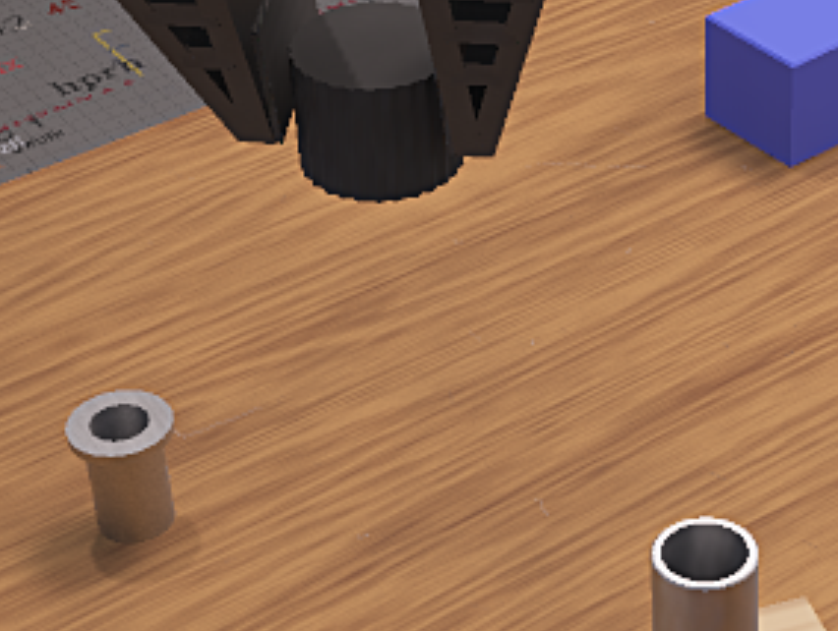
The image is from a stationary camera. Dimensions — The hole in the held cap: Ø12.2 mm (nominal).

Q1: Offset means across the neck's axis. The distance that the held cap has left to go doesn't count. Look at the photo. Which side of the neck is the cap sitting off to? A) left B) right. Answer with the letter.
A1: A
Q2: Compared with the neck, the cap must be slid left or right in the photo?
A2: Right
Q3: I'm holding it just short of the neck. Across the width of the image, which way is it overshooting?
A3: To the left.
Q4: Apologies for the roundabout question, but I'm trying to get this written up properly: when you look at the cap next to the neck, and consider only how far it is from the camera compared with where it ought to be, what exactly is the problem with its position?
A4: It's too far from the camera
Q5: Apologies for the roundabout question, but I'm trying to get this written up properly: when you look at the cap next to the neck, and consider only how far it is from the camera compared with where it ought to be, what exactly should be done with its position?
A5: Move it closer to the camera
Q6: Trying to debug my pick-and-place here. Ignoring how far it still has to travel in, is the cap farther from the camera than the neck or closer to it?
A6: Farther
